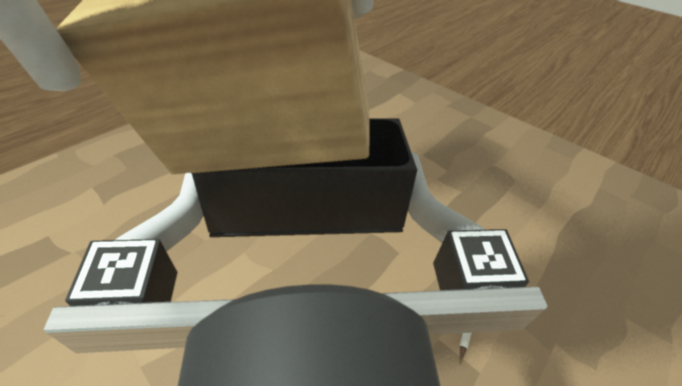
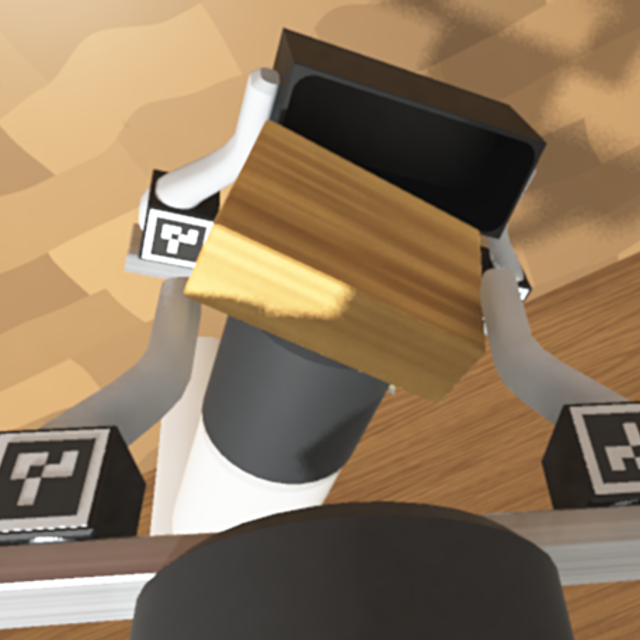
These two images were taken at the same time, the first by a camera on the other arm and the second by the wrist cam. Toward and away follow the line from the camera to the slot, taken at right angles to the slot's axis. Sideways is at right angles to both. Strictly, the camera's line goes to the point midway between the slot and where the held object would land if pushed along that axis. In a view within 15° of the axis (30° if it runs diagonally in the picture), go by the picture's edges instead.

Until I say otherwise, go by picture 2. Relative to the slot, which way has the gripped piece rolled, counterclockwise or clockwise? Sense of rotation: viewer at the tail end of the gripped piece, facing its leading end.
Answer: clockwise
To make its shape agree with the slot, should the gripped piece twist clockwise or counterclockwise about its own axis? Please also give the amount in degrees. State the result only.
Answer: counterclockwise, 8°
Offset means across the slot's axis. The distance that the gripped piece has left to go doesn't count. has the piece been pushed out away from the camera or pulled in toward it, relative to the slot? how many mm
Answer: pushed out away from the camera, 1.4 mm
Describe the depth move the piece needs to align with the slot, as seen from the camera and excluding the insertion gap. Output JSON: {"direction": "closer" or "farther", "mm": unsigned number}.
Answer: {"direction": "closer", "mm": 1.4}
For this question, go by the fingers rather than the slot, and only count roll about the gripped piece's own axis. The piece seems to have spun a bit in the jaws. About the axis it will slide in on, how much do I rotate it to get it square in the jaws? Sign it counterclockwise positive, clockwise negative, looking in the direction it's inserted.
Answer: 27°
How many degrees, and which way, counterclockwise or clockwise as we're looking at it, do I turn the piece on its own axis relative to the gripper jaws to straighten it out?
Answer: 27 degrees counterclockwise
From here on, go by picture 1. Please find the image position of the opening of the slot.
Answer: [306, 141]
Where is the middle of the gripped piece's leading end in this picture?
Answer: [270, 143]
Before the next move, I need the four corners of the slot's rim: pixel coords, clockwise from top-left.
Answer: [211, 119], [397, 119], [412, 166], [196, 168]
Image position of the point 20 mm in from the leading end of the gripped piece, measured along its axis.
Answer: [242, 82]
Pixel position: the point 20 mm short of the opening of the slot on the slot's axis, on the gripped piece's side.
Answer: [305, 81]
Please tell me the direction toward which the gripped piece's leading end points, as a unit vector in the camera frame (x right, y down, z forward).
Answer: [0.18, 0.60, 0.78]
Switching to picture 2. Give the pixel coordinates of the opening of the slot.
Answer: [409, 162]
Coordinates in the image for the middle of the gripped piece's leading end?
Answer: [361, 207]
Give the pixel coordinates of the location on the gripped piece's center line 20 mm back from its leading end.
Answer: [351, 256]
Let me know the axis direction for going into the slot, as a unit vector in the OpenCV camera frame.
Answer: [-0.23, -0.61, 0.76]
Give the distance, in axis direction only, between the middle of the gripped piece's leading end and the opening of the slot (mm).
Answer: 7.3 mm
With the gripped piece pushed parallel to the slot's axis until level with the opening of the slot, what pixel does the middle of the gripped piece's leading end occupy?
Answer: [356, 193]
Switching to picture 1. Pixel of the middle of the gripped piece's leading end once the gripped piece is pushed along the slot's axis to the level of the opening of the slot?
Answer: [272, 163]
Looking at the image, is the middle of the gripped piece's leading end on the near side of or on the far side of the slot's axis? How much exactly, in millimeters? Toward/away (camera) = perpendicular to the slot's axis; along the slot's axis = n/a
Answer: near side, 10.4 mm
